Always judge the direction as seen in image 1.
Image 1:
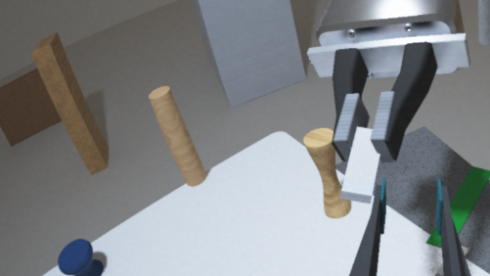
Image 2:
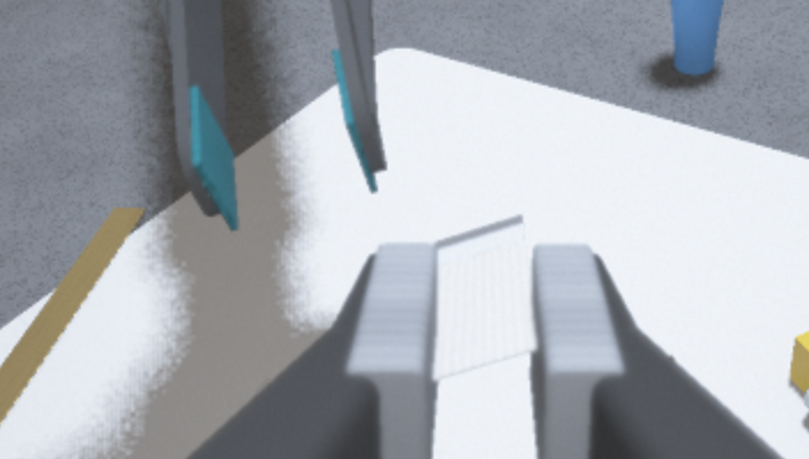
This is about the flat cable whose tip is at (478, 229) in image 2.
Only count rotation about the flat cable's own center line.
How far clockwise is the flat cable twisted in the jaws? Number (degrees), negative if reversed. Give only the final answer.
+19.0

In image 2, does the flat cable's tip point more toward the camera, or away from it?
Away
